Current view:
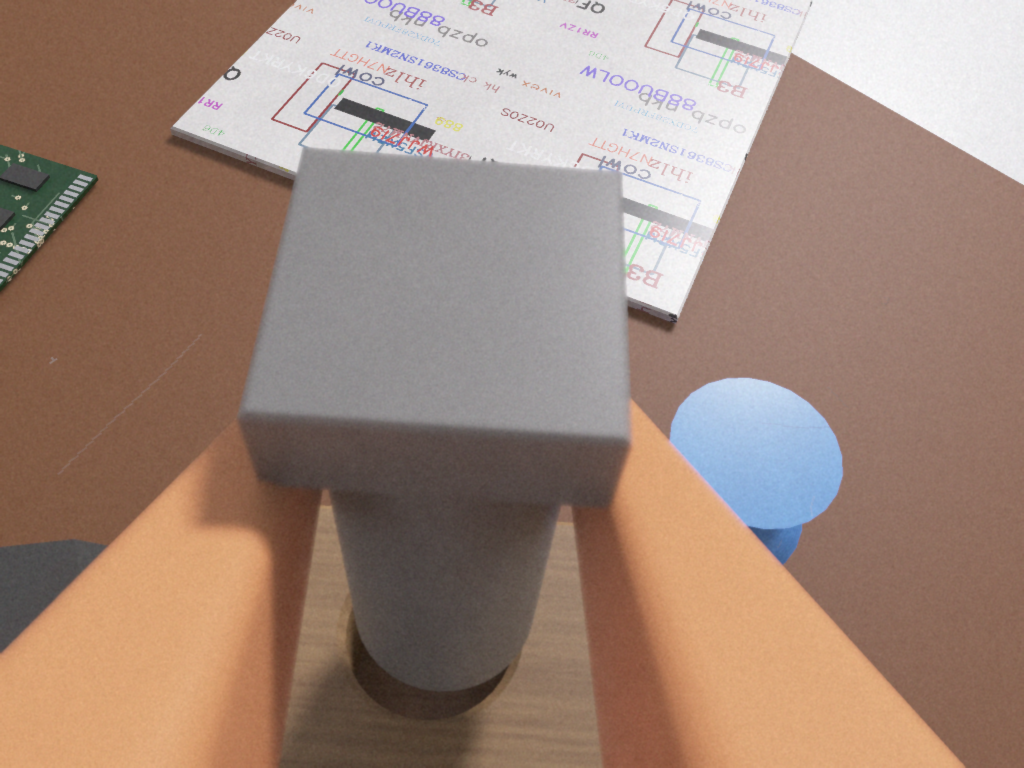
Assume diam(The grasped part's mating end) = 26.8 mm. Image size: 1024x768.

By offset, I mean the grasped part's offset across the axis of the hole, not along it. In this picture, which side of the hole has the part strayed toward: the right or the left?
It has strayed toward the right.
